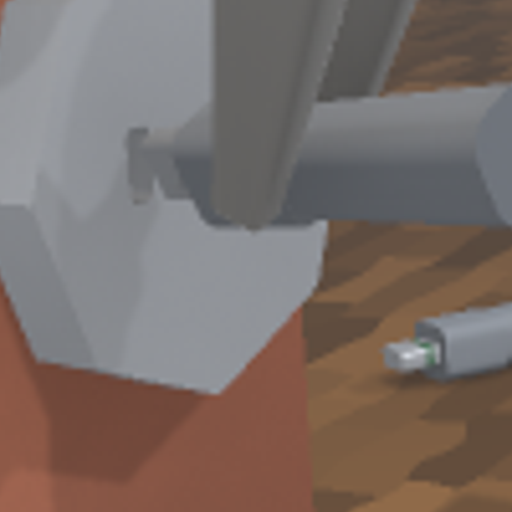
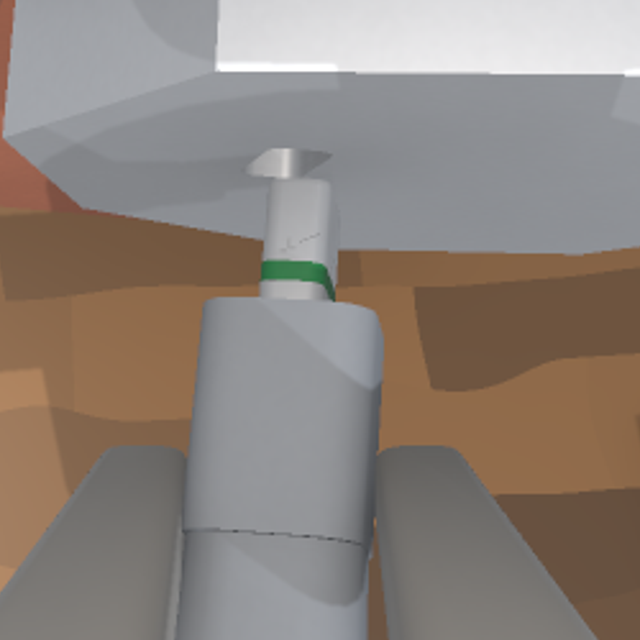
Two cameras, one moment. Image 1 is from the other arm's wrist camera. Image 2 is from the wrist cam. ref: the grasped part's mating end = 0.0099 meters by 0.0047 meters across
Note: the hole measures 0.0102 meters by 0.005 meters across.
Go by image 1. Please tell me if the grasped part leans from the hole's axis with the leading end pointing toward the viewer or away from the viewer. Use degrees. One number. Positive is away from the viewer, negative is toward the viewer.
5
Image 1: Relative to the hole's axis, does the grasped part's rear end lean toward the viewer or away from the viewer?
Toward
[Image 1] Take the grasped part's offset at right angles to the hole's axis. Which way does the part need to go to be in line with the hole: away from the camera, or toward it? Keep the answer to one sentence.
It needs to go toward the camera.
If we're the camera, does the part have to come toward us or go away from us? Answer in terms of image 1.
toward us
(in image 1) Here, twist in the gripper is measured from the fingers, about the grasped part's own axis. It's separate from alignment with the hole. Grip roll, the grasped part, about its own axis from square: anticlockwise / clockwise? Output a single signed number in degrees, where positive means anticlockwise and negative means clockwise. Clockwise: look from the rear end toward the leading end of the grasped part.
7
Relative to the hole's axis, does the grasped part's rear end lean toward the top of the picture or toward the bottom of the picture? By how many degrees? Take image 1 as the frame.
4° up
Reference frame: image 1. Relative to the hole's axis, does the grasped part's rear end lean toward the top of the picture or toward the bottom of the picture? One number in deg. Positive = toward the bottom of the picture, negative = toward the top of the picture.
-4
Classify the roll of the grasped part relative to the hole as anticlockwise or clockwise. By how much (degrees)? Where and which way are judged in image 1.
24° anticlockwise
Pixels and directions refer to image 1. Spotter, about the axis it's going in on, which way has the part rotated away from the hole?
Counterclockwise
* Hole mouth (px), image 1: (140, 165)
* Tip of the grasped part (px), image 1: (162, 164)
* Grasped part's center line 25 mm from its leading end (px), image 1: (303, 161)
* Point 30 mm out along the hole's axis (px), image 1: (322, 178)
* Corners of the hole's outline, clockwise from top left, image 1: (125, 130), (149, 124), (155, 198), (131, 206)
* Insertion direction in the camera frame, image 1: [-0.72, 0.01, 0.70]
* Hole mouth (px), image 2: (285, 163)
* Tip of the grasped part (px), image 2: (305, 197)
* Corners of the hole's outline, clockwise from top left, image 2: (236, 173), (272, 146), (337, 153), (297, 179)
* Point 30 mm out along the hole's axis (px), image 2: (268, 579)
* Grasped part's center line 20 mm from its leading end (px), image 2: (284, 467)
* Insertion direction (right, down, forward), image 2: [0.04, -0.95, 0.30]
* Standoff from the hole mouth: 2.5 mm
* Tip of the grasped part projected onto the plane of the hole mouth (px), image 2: (307, 165)
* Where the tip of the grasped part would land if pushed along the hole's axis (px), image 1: (148, 163)
